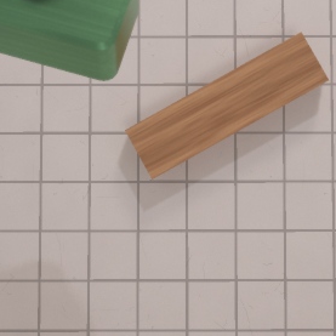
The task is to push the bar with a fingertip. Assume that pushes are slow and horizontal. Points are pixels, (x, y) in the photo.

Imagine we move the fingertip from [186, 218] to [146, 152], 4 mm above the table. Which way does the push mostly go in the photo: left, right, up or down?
up

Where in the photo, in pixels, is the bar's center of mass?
[226, 106]

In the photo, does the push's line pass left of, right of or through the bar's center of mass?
Left of it

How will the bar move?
It slides, and turns clockwise by about 25° (seen from above).
